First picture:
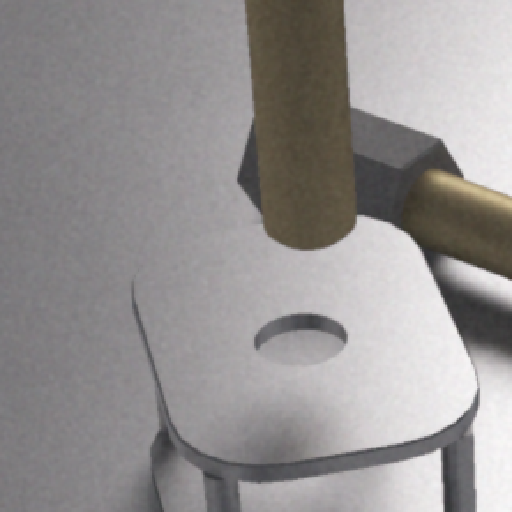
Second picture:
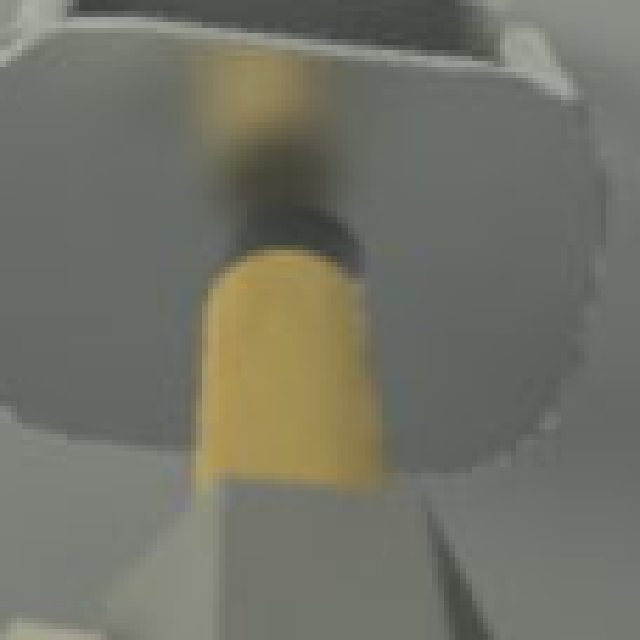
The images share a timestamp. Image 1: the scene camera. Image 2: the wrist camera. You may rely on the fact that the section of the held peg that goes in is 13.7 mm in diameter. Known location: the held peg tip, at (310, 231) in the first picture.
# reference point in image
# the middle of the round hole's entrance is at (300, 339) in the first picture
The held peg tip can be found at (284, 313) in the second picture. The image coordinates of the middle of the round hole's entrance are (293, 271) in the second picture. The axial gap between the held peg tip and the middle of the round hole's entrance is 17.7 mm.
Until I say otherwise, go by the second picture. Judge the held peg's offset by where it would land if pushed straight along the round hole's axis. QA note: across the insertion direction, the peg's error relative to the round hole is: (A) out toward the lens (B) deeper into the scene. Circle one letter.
A
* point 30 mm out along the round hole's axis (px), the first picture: (288, 166)
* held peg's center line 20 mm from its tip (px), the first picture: (302, 111)
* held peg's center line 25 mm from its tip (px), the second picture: (290, 441)
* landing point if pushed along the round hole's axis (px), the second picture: (281, 243)
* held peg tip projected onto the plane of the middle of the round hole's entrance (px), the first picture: (317, 331)
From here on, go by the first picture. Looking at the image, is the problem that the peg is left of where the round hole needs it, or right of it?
It's right of it.
